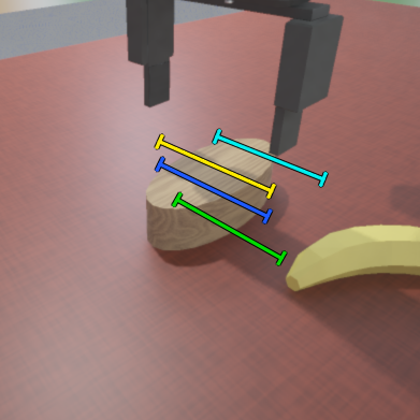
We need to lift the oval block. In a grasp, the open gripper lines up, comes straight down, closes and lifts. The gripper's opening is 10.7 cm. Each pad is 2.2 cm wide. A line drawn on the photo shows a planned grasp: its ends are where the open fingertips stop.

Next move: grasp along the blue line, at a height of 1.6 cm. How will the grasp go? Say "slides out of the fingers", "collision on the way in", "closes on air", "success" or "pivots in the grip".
success
